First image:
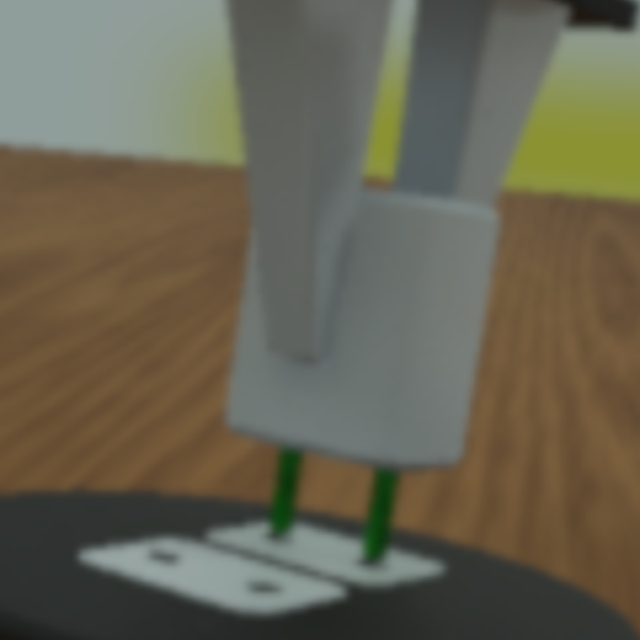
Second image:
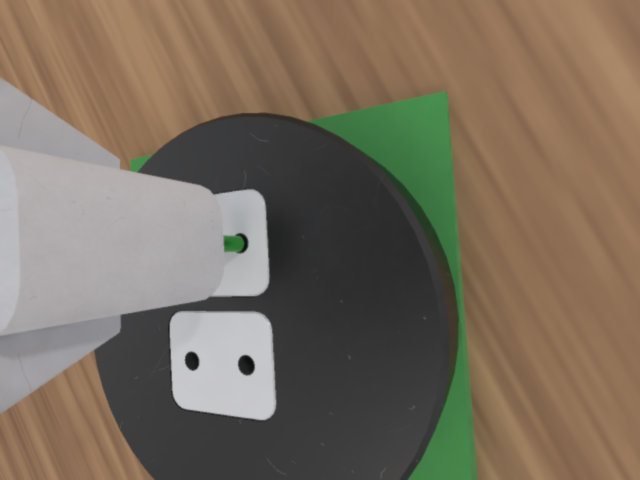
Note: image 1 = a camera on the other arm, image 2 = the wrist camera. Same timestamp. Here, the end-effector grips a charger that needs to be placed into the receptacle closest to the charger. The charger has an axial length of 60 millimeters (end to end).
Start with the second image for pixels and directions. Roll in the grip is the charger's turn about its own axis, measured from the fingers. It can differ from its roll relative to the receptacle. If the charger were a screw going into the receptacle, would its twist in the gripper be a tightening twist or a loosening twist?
It would be a loosening twist of 4 degrees.
